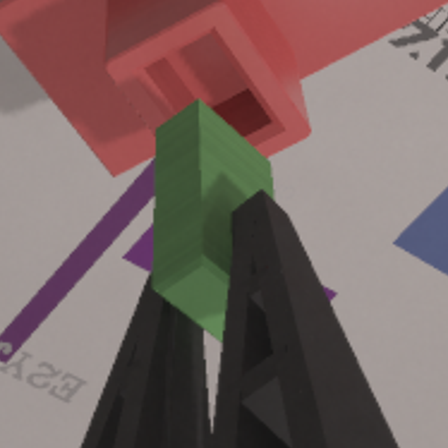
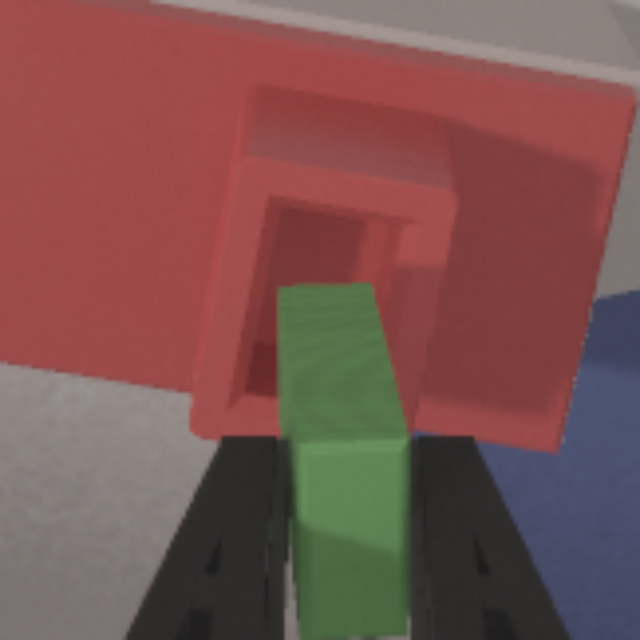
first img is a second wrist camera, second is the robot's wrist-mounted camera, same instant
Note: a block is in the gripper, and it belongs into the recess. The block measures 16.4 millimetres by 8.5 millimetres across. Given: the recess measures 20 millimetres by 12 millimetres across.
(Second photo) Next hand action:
Swing the block's rear end 3° left, pivoting on its tip. Roll it 11° clockwise, as seen from its rear end. Then push it straight in.

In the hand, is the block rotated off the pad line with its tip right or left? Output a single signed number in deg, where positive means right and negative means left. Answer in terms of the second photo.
-5
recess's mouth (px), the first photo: (209, 101)
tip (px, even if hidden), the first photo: (213, 142)
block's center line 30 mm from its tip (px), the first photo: (220, 298)
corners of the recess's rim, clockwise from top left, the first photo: (143, 73), (210, 37), (273, 128), (209, 161)
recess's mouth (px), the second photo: (323, 317)
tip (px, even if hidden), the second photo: (324, 365)
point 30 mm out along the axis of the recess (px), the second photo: (327, 472)
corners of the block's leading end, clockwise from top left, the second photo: (286, 290), (362, 287), (362, 439), (287, 442)
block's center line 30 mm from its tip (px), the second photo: (352, 532)
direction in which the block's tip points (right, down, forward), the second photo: [-0.08, -0.17, 0.98]
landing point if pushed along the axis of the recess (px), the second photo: (323, 317)
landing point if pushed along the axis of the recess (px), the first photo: (209, 101)
